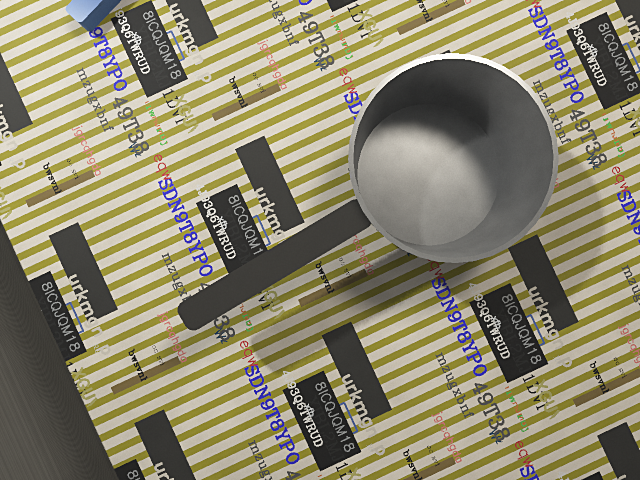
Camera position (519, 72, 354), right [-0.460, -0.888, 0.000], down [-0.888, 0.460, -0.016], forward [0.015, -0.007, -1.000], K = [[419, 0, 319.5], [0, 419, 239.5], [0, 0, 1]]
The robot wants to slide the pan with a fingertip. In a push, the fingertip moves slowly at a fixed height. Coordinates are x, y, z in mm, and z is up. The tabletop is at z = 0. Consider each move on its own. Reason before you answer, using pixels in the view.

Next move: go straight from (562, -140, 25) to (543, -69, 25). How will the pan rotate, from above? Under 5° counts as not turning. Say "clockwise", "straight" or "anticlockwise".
Center of mass: (426, 175)
Path: (532, 75) to (464, 137)
Looking along the push, its line passes 2 mm right of the center of mass.
That leaves almost no lever to turn it.
Answer: straight

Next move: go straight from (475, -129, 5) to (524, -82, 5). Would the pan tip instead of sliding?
Center of mass: (426, 175)
Path: (556, 182) to (480, 156)
The push is 5 mm up, and the edge of the base is 54 mm past the center of mass.
Tipping takes table friction over about 10.8, and most tables have less.
Answer: No

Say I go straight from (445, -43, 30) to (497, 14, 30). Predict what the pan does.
Center of mass: (426, 175)
Path: (495, 263) to (398, 237)
Looking along the push, its line passes 53 mm left of the center of mass.
Pushing on the left turns it clockwise.
Answer: It slides, and turns clockwise by about 30° (seen from above).
